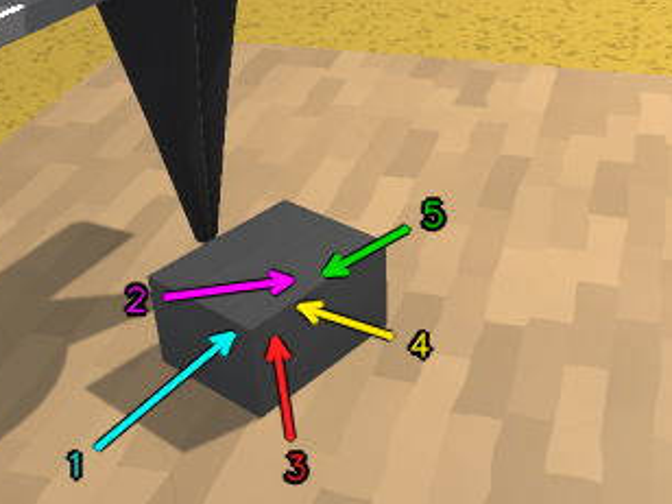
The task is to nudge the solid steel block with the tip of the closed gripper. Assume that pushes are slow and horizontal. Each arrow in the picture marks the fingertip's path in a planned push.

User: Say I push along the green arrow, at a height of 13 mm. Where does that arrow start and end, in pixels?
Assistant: From (406, 229) to (326, 272)

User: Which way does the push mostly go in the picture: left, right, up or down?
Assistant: left

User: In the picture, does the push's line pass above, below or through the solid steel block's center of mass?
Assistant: Through it

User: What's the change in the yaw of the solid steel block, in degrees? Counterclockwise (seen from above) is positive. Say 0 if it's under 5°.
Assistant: 0
